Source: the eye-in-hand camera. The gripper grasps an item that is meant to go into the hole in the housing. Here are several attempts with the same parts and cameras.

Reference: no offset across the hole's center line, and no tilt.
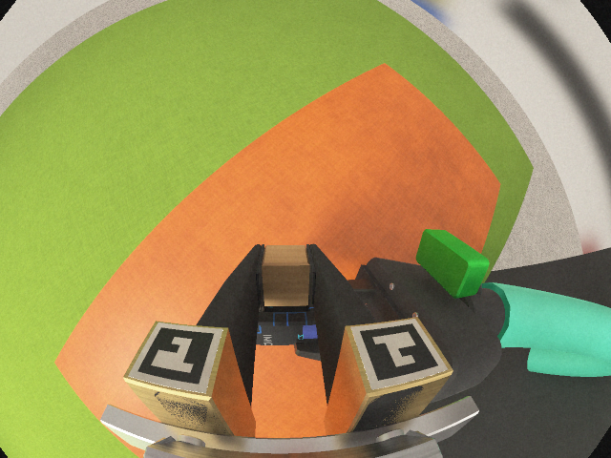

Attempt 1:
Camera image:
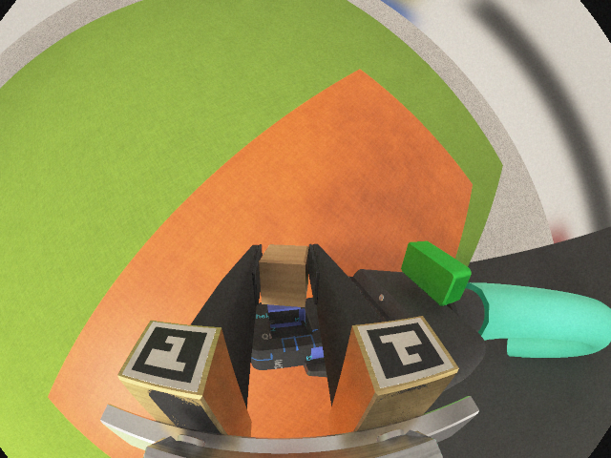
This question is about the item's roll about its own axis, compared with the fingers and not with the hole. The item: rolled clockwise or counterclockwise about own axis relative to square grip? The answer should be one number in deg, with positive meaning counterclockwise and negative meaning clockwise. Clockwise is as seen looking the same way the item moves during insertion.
-10

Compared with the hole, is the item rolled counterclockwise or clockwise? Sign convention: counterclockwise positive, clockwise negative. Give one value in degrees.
-18

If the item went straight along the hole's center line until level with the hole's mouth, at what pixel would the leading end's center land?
x=286, y=318

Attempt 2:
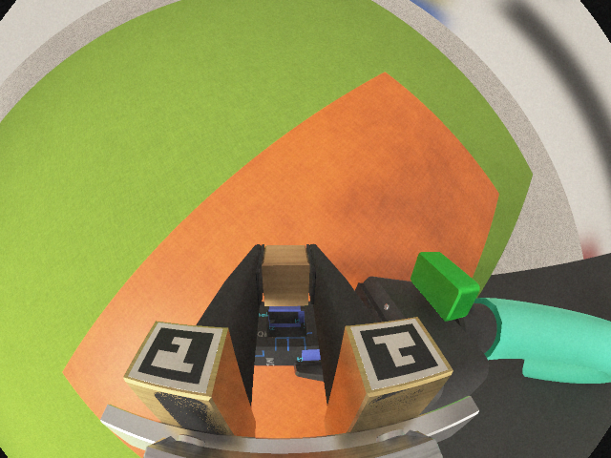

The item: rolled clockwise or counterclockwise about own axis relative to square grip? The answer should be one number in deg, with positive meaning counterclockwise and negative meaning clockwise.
0

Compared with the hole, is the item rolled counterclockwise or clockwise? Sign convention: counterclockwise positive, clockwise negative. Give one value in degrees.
0

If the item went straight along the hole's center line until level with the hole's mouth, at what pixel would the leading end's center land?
x=286, y=322

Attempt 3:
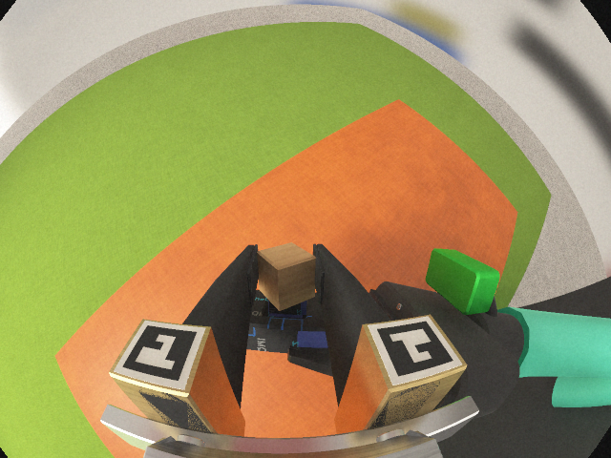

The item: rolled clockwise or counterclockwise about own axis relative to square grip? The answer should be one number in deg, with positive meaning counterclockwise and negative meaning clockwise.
32

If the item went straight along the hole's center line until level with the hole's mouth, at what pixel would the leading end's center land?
x=286, y=304

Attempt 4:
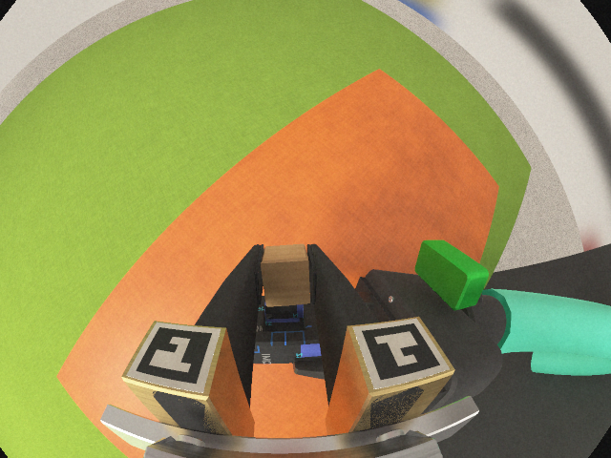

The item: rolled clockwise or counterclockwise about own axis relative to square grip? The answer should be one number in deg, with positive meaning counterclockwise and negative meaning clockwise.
0

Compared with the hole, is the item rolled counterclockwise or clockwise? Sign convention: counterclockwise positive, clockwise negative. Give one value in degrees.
-1

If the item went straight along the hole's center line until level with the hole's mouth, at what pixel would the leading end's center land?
x=288, y=311

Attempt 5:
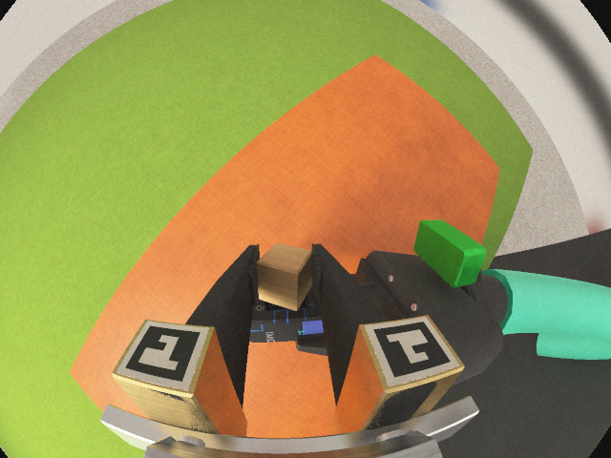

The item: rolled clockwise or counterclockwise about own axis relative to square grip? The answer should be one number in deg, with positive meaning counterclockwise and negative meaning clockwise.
-25

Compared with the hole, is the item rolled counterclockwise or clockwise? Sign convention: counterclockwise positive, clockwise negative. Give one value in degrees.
-25

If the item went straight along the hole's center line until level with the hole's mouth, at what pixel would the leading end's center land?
x=286, y=298

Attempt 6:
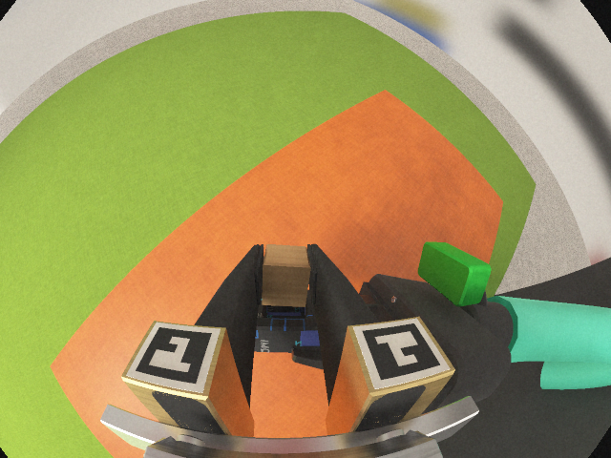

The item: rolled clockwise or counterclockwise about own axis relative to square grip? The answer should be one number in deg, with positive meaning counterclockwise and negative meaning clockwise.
0

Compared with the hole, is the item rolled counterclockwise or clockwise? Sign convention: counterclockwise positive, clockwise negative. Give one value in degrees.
2

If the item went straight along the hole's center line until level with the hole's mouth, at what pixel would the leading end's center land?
x=283, y=303
